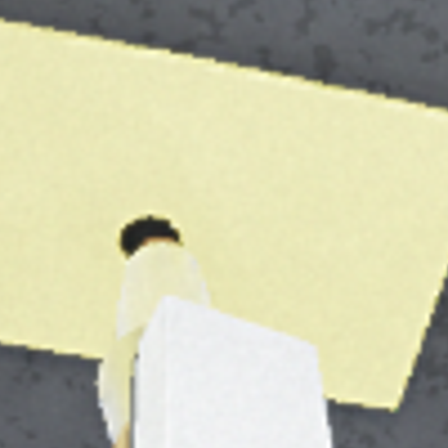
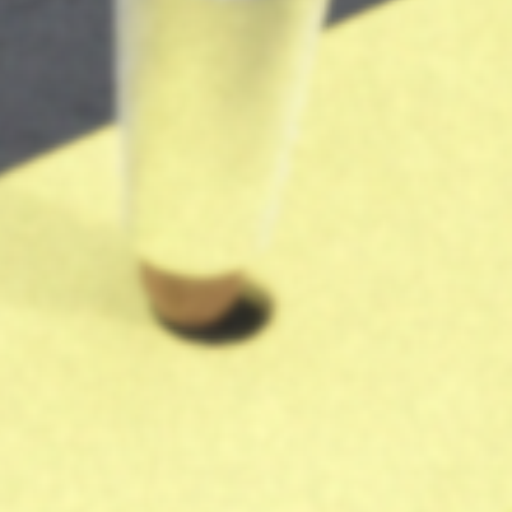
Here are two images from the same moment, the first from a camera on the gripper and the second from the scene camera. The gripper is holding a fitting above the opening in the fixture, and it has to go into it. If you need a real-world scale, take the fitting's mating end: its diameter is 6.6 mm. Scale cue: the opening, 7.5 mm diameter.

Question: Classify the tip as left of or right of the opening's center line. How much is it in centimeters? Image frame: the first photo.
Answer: right, 0.13 cm
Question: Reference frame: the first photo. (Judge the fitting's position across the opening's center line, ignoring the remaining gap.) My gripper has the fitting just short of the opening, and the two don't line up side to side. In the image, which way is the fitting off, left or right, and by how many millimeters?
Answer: Right, 1.3 mm
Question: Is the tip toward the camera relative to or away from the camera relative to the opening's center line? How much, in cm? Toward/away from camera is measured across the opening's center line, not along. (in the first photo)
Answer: away, 0.10 cm
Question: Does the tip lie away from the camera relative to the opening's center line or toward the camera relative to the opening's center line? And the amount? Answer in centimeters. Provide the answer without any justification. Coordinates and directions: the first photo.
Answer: away, 0.10 cm
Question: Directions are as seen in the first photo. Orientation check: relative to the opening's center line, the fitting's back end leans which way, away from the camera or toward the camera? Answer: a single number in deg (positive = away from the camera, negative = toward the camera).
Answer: -3.5
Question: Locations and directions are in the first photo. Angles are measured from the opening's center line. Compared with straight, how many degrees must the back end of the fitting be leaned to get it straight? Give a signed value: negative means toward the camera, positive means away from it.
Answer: +3.5°
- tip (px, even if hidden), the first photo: x=160, y=253
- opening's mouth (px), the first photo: x=149, y=243
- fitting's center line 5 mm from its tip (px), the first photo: x=161, y=272
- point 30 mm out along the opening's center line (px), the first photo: x=151, y=379
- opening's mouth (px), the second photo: x=213, y=304
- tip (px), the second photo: x=189, y=298
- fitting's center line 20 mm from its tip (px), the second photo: x=213, y=58
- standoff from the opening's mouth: 0.08 cm
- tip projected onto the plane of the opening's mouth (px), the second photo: x=188, y=307
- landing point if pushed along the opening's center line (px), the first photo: x=159, y=250
